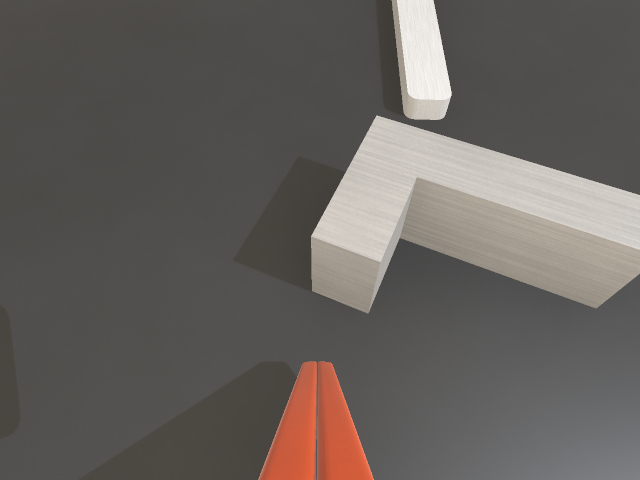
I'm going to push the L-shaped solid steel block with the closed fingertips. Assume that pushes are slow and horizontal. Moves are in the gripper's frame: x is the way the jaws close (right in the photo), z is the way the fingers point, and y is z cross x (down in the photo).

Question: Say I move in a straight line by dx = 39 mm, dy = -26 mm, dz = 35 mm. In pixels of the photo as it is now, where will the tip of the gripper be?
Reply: (432, 242)

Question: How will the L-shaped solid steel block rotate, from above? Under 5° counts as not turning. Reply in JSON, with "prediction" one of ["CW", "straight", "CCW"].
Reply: {"prediction": "straight"}
